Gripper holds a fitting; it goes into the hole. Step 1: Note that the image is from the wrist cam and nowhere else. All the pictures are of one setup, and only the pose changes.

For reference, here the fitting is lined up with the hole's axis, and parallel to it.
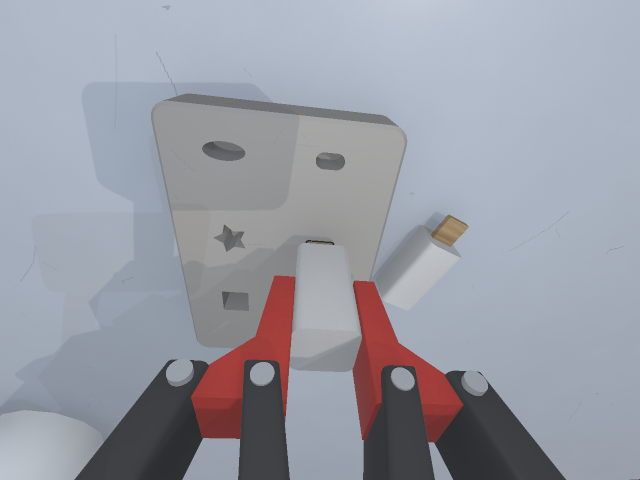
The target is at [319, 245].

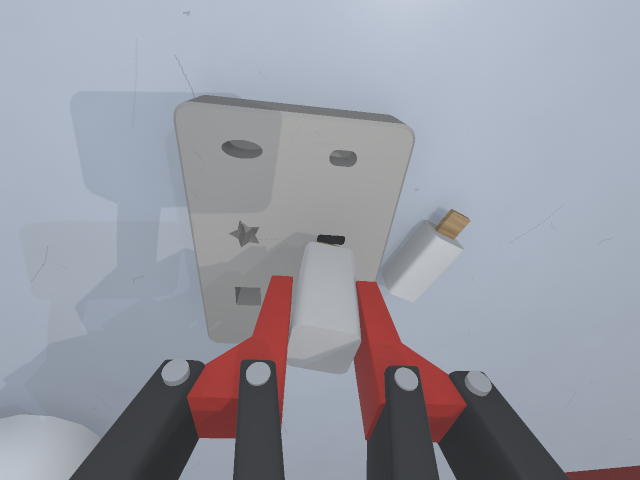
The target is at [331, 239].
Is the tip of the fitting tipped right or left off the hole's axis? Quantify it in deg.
Right, 6°
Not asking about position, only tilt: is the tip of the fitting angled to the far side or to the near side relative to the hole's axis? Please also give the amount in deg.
Far side, 1°

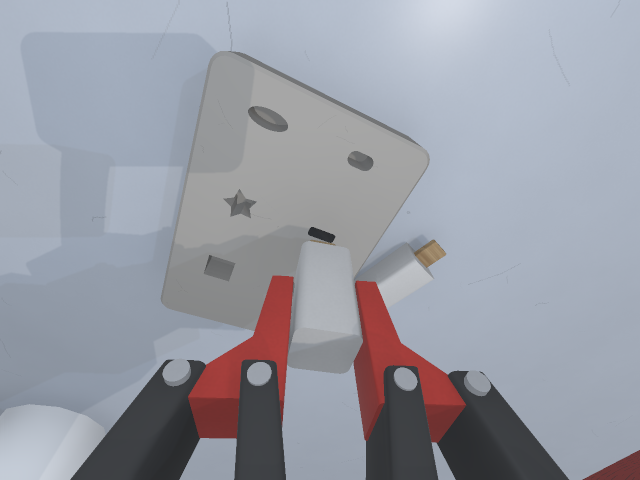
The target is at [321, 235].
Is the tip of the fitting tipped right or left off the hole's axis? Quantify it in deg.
Right, 2°
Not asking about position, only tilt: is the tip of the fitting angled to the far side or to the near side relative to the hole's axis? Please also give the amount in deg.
Near side, 1°

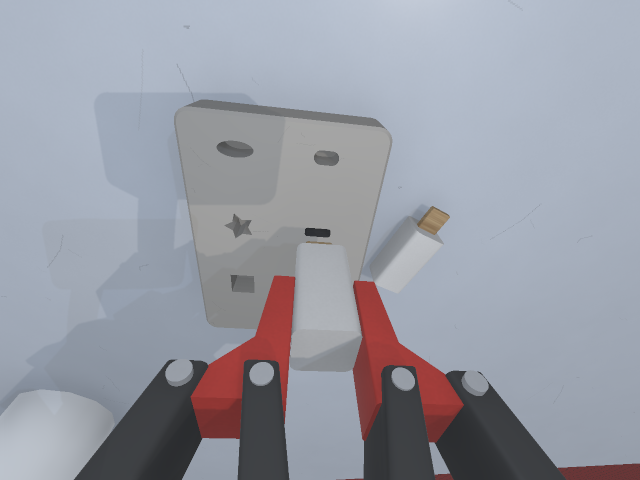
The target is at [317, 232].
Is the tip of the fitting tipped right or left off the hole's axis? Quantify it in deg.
Left, 1°
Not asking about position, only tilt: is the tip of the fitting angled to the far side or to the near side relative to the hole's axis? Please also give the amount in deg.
0°

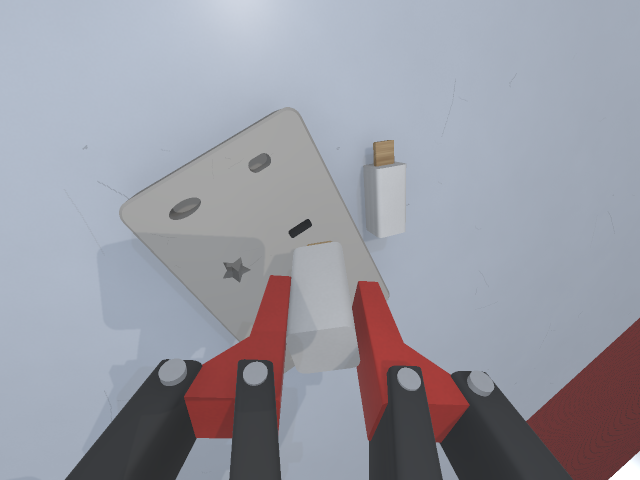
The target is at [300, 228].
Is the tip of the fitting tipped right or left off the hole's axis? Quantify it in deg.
Right, 17°
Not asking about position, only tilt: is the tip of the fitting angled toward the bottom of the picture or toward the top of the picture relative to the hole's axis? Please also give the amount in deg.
Up, 12°

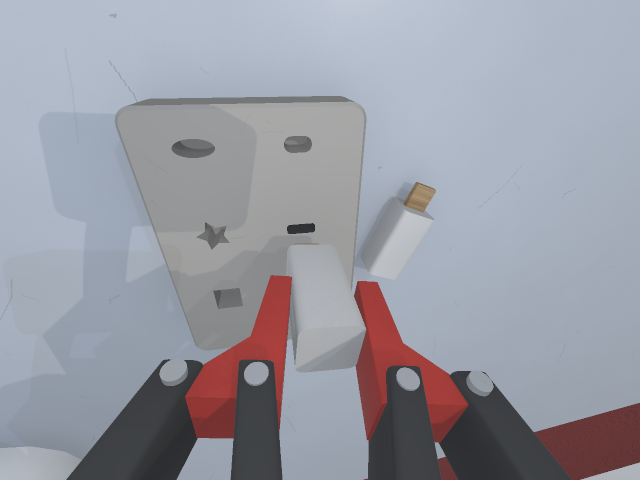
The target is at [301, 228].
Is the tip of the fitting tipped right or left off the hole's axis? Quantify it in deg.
0°
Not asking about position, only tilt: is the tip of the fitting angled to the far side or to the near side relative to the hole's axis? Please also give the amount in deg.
0°

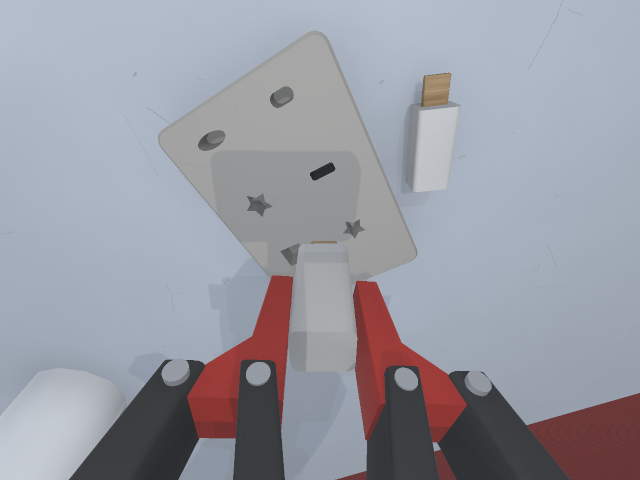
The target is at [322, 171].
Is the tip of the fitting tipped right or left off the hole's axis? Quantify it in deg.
Right, 2°
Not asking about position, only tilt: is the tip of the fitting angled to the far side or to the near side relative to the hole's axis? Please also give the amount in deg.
Near side, 1°

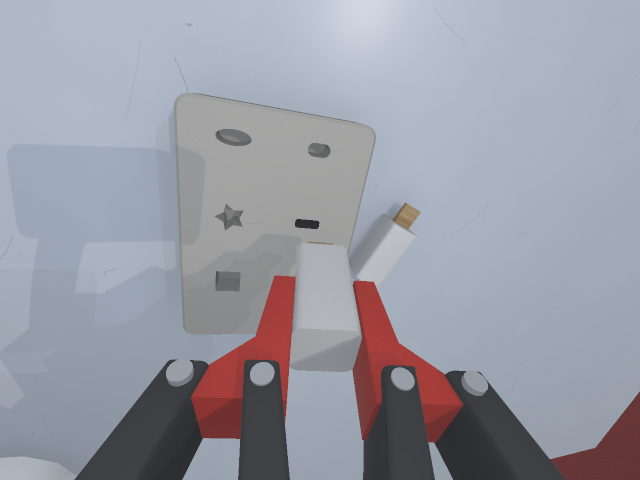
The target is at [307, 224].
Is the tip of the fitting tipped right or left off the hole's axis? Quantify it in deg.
Right, 11°
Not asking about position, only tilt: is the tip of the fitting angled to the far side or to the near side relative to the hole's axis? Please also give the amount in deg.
Near side, 3°
